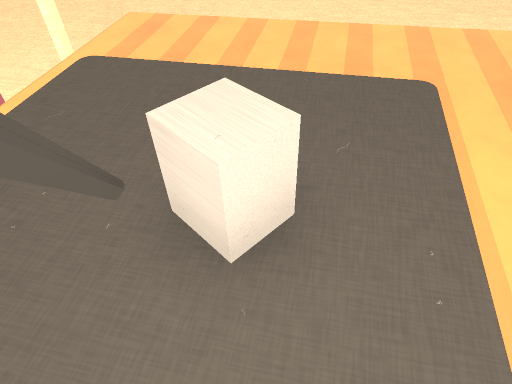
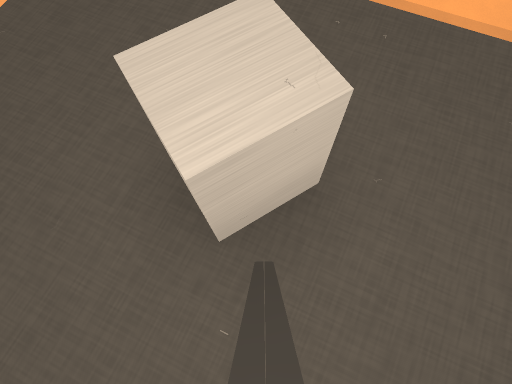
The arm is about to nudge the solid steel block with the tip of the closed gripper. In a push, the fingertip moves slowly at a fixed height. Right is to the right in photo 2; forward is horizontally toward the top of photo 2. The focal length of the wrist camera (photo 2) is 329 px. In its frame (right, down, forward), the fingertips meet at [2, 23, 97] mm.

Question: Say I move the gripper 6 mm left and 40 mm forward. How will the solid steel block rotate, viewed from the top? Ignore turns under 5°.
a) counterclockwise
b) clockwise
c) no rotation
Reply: c

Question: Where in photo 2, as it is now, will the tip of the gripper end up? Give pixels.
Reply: [244, 151]

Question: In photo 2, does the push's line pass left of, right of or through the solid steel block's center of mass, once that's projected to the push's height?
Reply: Through it

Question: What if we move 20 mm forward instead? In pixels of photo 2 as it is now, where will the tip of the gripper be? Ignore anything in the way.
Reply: [263, 206]

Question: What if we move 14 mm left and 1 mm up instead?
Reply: [216, 269]

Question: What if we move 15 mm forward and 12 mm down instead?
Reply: [263, 230]

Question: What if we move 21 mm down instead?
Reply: [264, 278]
